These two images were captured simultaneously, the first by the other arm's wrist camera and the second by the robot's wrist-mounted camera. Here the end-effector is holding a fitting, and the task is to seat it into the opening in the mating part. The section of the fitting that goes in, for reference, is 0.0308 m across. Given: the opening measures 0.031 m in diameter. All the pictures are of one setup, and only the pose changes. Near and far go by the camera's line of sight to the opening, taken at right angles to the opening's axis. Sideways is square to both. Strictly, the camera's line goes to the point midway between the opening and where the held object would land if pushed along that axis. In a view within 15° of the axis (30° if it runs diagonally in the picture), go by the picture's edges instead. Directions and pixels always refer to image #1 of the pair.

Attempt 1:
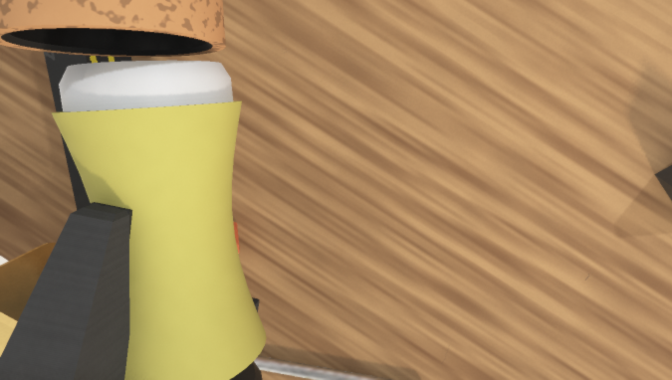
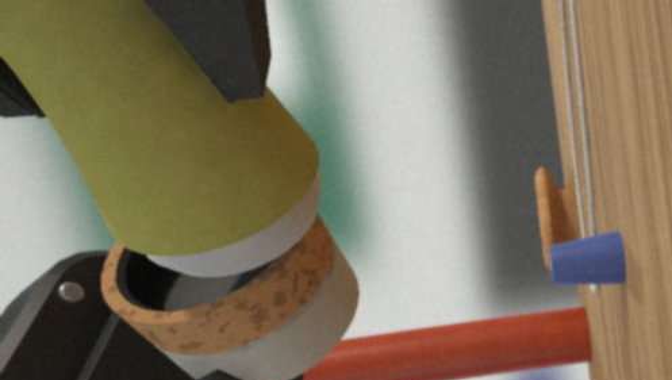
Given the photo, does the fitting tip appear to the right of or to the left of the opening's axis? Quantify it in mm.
right, 5.1 mm
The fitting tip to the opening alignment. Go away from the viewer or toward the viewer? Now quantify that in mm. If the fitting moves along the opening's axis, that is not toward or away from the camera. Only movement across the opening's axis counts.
toward, 6.3 mm
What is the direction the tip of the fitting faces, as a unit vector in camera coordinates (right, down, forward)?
[-0.05, -0.99, -0.12]

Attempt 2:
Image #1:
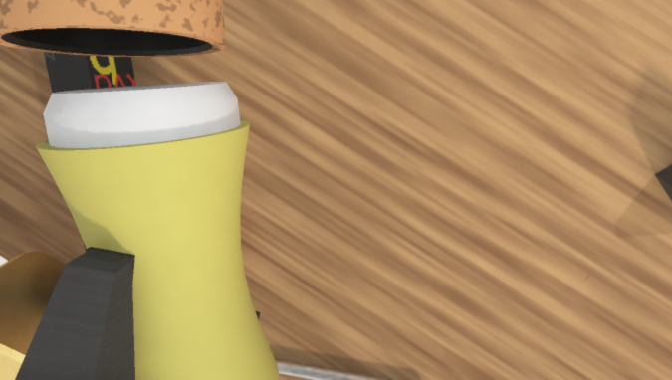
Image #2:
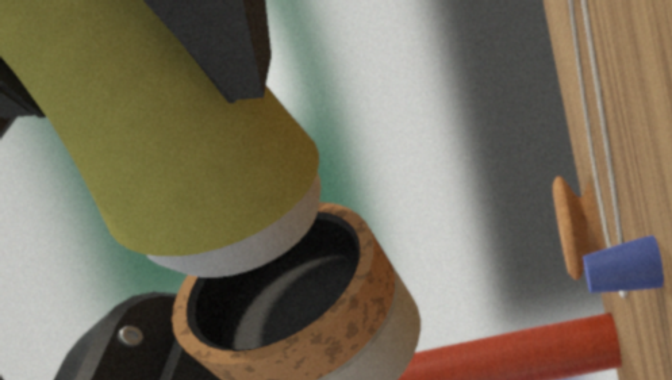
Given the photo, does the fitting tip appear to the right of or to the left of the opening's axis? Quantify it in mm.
right, 3.9 mm
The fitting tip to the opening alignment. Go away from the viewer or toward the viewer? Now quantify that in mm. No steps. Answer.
away, 5.9 mm
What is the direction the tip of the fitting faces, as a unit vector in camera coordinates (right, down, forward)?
[-0.05, -0.98, -0.18]

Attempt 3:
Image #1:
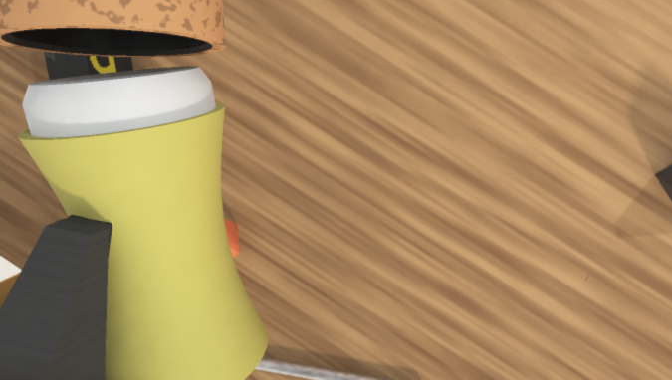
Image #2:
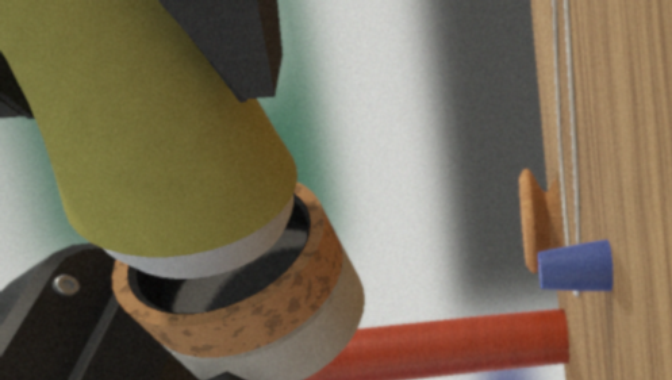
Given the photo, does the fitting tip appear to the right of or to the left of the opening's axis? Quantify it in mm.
right, 0.1 mm
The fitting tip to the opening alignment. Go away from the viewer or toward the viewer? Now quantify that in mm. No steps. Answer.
toward, 0.1 mm
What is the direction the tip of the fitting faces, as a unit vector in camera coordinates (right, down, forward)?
[-0.07, -0.97, -0.25]
